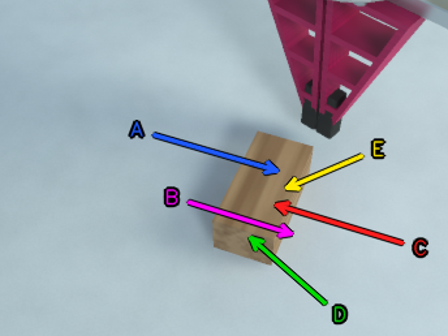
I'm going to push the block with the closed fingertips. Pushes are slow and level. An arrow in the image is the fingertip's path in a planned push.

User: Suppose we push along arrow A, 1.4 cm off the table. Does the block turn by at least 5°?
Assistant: Yes.
